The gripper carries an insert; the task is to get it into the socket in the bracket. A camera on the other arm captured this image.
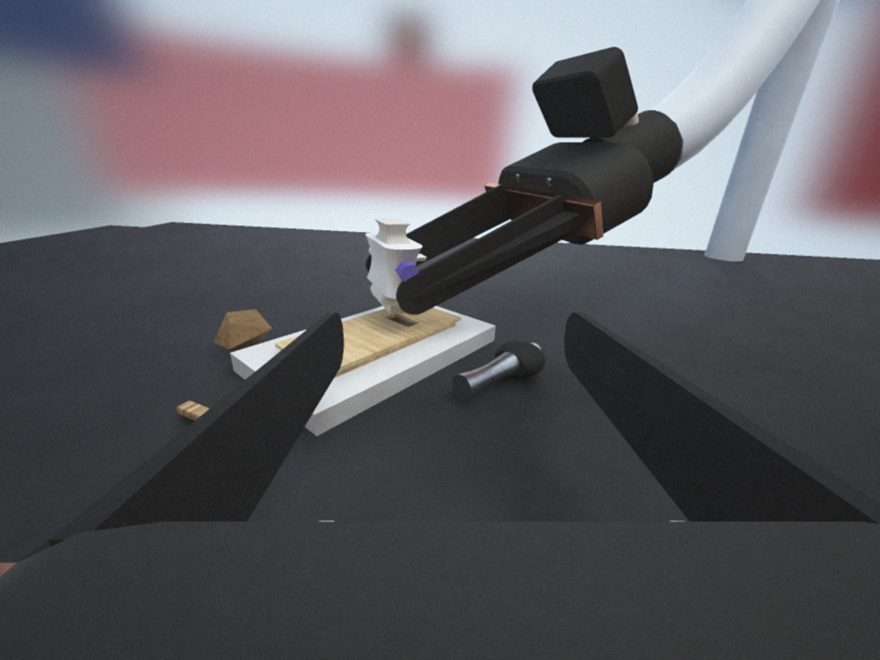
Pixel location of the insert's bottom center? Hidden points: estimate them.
(392, 308)

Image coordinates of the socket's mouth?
(401, 320)

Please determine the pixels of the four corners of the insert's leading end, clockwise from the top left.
(380, 303), (394, 302), (405, 312), (390, 314)

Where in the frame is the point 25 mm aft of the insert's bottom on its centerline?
(392, 270)

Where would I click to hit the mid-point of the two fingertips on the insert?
(382, 286)

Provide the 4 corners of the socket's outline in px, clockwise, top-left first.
(384, 317), (395, 313), (419, 322), (408, 327)

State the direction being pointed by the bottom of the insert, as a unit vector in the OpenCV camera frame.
[-0.04, 0.92, 0.40]

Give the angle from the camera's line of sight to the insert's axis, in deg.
70

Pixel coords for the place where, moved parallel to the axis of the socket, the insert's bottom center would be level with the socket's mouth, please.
(392, 317)

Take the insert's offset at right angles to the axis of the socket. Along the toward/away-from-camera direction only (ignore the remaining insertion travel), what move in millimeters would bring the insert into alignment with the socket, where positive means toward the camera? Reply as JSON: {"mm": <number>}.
{"mm": 5}

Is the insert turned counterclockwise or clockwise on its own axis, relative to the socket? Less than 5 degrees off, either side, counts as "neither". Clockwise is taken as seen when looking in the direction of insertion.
Clockwise

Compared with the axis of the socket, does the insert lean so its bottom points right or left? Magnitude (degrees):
0 degrees
